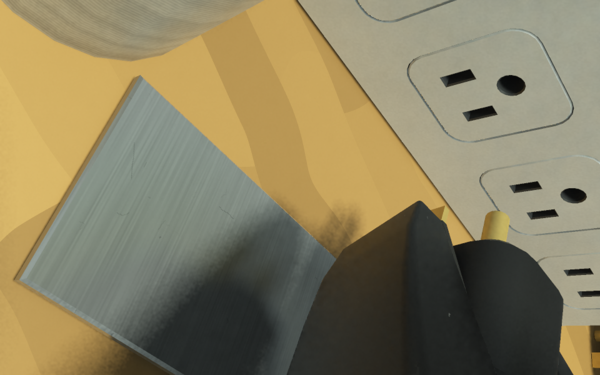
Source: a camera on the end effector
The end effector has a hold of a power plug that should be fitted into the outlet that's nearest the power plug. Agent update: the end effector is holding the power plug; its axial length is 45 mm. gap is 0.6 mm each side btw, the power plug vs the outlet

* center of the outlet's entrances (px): (488, 91)
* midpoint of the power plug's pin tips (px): (472, 224)
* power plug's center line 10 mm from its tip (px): (464, 260)
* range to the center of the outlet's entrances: 16.9 cm
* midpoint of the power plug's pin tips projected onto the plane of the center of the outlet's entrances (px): (502, 86)
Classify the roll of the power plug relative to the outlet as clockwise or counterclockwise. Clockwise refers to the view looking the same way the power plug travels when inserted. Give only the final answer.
counterclockwise
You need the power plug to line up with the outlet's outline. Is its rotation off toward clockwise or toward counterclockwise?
It's off toward counterclockwise.
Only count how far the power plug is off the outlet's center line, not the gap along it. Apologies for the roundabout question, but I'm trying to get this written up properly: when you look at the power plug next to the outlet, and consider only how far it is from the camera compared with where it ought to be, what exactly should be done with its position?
Move it farther from the camera
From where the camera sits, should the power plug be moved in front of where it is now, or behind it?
behind
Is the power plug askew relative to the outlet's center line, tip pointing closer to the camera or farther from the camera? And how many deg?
8 degrees farther
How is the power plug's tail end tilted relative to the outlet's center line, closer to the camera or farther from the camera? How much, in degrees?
8 degrees closer
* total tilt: 8 degrees
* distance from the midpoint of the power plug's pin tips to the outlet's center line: 3.8 mm
